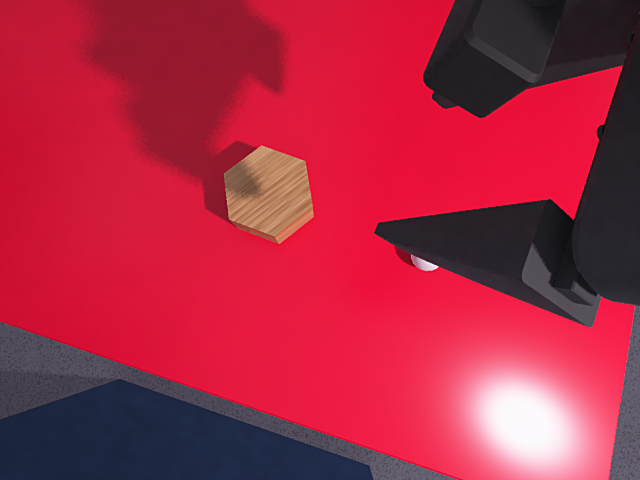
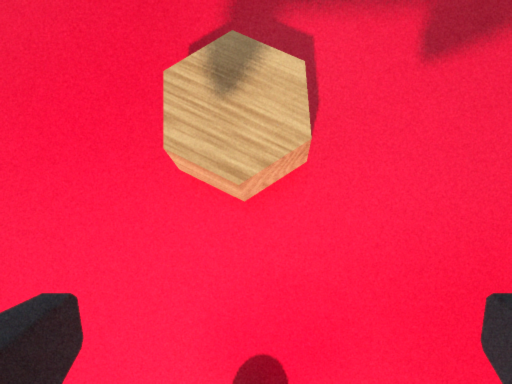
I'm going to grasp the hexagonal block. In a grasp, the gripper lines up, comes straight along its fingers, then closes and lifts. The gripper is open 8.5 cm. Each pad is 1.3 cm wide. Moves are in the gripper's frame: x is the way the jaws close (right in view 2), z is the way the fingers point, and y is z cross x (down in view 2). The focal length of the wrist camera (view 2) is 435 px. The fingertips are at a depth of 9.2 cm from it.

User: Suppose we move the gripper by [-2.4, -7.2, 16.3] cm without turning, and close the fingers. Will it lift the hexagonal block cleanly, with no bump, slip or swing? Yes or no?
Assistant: No

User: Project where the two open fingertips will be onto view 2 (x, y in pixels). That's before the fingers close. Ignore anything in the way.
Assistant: [149, 28] and [310, 23]

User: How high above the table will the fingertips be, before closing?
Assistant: 4.6 cm

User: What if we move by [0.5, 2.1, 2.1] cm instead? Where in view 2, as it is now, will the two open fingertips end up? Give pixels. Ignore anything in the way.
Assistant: [140, 342] and [454, 343]

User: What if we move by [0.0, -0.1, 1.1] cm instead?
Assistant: [100, 287] and [461, 286]

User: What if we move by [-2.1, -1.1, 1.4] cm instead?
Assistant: [11, 246] and [367, 244]

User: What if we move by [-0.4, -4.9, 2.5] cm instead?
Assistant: [82, 81] and [443, 72]
